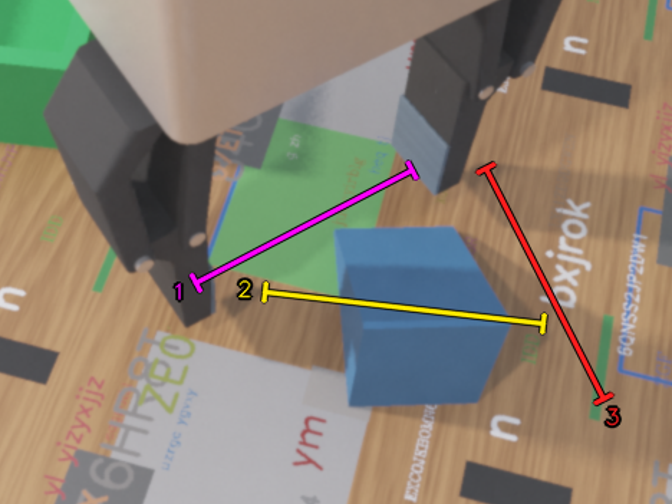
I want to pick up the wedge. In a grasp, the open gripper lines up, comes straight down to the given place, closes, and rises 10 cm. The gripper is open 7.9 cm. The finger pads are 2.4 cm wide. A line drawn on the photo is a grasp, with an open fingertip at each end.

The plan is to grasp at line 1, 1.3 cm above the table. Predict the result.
A finger catches its edge, and pushes it aside.
